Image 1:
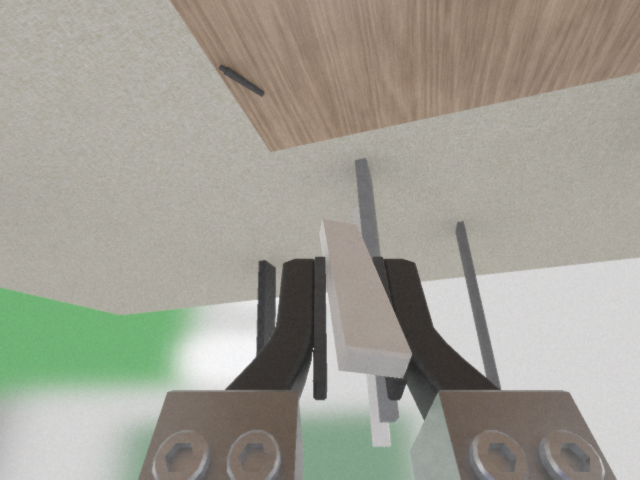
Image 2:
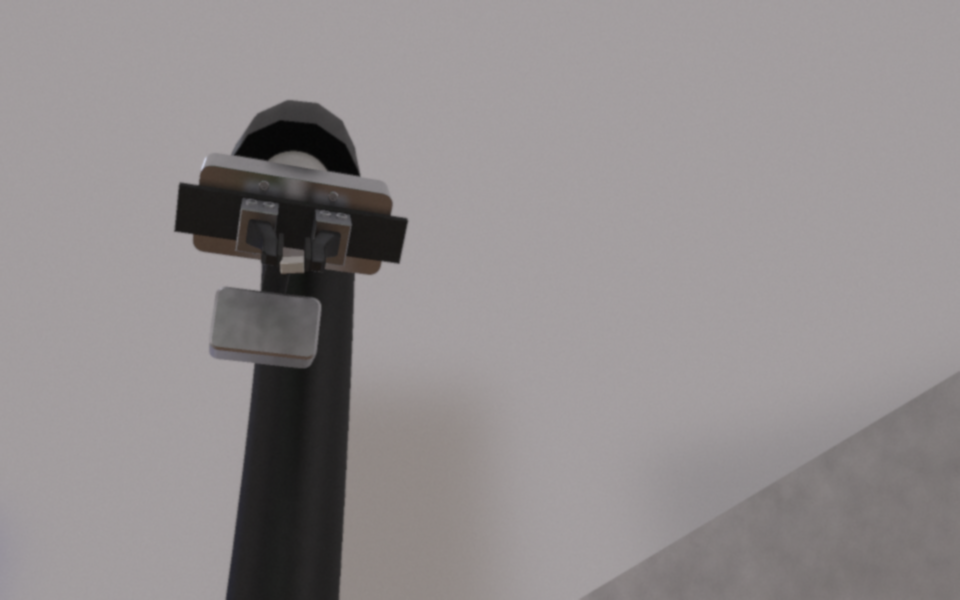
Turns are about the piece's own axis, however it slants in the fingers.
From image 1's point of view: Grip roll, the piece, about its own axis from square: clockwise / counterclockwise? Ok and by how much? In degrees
11 degrees clockwise
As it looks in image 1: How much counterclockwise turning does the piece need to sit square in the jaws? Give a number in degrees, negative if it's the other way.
11
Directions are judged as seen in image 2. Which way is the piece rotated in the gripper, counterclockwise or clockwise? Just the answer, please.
Counterclockwise
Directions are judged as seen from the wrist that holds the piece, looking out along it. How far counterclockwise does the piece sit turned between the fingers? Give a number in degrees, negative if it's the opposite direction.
-11
